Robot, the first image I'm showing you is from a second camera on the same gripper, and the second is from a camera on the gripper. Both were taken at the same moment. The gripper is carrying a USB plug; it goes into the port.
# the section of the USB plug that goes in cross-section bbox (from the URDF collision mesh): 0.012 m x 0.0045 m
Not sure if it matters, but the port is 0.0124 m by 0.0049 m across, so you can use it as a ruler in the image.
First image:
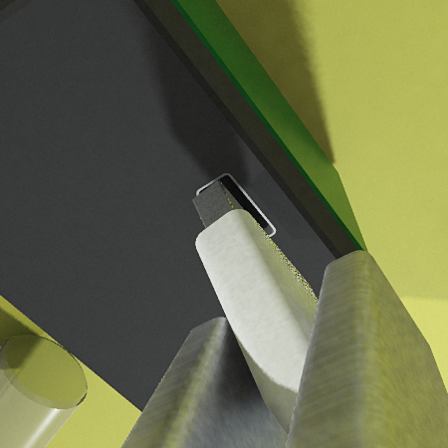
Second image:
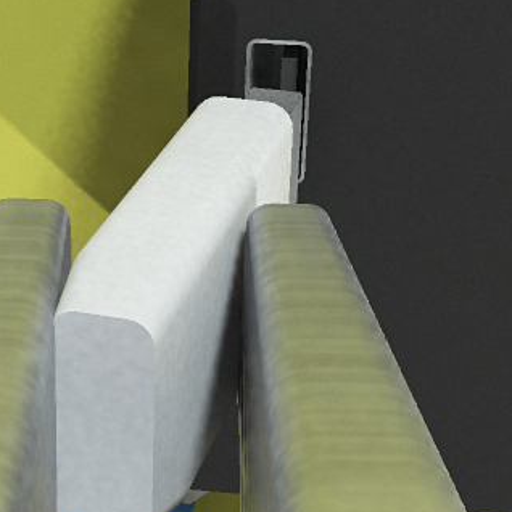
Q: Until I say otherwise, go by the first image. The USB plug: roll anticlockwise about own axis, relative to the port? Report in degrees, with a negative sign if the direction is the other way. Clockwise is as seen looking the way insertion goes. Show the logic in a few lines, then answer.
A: Across its tip, its midline runs from [216, 227] to [243, 208]
Matched to the port, that would run from [216, 227] to [243, 208]
So it's rolled about 0°
Answer: 0
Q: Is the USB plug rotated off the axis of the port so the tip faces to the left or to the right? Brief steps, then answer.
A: Tip at [229, 217]
30 mm back along its center line: [298, 352]
If it were straight, that would be at [265, 374]
The difference has a component of 36.6 px to the right
At about 8.8 px/mm, that's 36.6 / 8.8 = 4.2 mm
Its tail end leans asin(4.2 / 30) = 8° that way, so its tip points to the left
Answer: left
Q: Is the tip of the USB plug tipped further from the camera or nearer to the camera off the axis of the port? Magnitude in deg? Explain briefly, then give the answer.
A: If it were straight, the USB plug would be seen about 37° from end-on
It's seen about 34° from end-on
Its tail end leans 37 - 34 = 3° nearer to the camera, so its tip points further from the camera
Answer: 3° further
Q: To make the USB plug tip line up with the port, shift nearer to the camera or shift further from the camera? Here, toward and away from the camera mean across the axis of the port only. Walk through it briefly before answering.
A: The first image: tip at [229, 217], port at [237, 212]
The second image: tip at [273, 155], port at [276, 112]
Let g be the gap along the axis, d the offset away from the first image's camera, and s the offset to the right in the first image
s ≈ -1.2 mm
In the first image it looks 0.5 mm out along the axis: 0.6 g + 0.8 d + 0.01 s = 0.5
In the second image it looks 3.6 mm out along the axis: 0.33 g - 0.91 d - 0.25 s = 3.6
Solving: g = 3.8 mm, d = -2.2 mm
Answer: further
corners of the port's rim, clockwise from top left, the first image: [197, 192], [227, 173], [275, 231], [246, 248]
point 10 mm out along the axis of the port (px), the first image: [247, 257]
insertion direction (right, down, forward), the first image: [-0.20, -0.68, 0.70]
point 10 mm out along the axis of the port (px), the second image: [268, 153]
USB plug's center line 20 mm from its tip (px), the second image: [216, 247]
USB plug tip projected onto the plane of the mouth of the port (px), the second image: [276, 140]
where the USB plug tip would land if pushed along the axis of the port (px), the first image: [226, 201]
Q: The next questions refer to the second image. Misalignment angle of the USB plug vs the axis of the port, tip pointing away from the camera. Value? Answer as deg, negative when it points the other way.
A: -1
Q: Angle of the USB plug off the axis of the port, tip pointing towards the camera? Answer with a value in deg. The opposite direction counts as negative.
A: 1
